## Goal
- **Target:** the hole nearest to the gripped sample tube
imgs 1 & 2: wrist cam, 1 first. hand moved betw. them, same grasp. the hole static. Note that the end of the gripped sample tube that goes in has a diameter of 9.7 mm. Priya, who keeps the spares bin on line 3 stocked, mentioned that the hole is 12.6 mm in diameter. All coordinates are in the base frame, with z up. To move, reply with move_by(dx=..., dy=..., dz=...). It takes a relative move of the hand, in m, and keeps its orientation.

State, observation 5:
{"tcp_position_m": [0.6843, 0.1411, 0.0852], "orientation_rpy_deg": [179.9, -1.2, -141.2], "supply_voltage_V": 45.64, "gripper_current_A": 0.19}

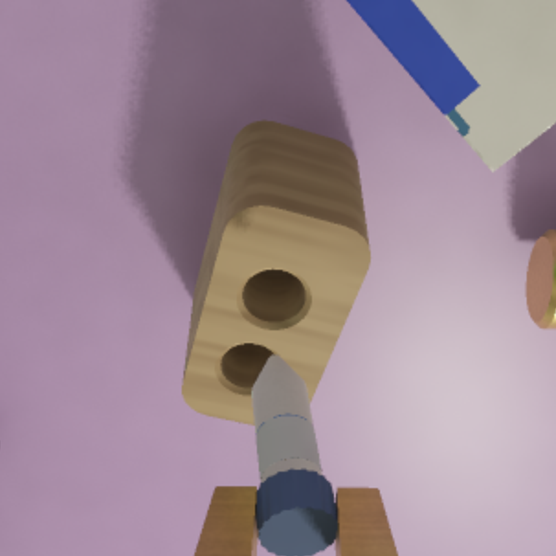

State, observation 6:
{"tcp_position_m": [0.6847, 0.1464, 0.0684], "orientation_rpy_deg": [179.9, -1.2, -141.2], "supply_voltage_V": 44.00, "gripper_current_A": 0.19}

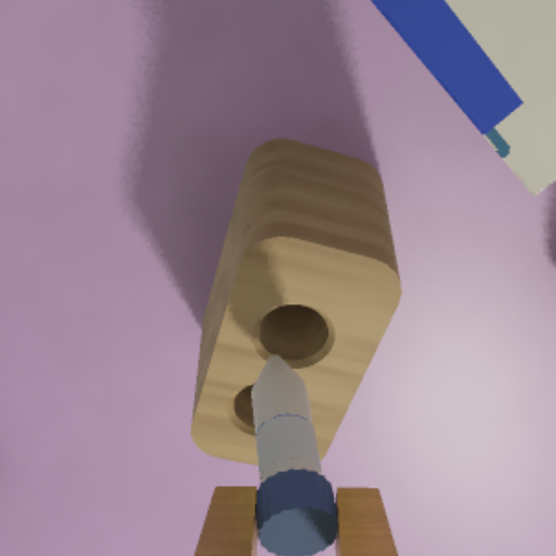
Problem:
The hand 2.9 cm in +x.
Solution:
move_by(dx=0.0290, dy=0.0000, dz=0.0000)
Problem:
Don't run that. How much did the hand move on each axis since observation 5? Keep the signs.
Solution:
[0.0004, 0.0053, -0.0168]
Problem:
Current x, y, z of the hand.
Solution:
[0.6847, 0.1464, 0.0684]
